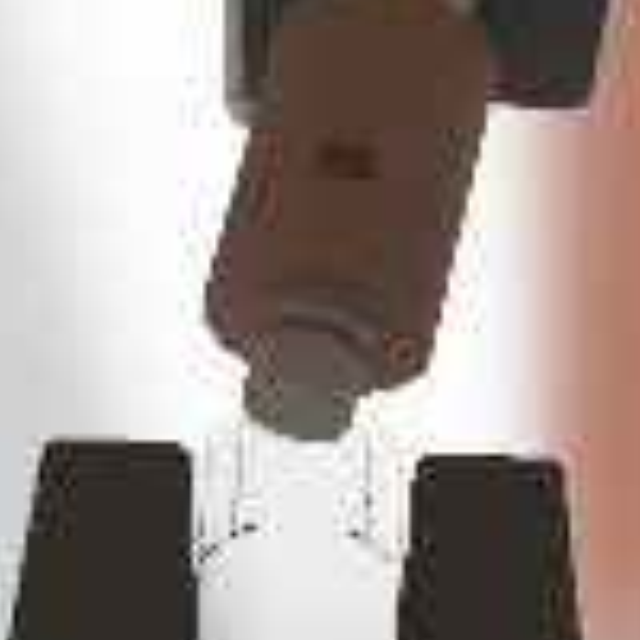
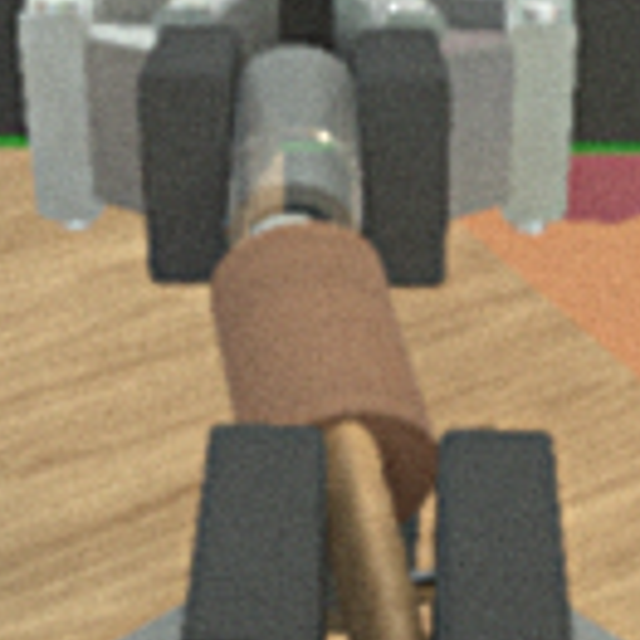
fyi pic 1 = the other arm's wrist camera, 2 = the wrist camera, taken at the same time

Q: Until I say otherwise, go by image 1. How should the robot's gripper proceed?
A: Tilt the grasped insert's rear end 11° left, pivoting on its leading end. Move the grasped insert 1 mm right and 3 mm toward the camera. Then slide it straight in.
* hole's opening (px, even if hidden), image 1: (304, 451)
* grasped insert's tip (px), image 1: (294, 414)
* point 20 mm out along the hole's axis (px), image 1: (314, 198)
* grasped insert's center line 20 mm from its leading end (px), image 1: (356, 176)
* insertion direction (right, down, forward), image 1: [-0.03, 0.91, -0.41]
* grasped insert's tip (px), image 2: (285, 245)
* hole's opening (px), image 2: (294, 237)
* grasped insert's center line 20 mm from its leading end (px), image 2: (323, 390)
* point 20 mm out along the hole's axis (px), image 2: (291, 380)
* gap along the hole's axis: 4 mm
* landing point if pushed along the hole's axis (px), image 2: (286, 217)
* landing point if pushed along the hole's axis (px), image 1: (292, 469)
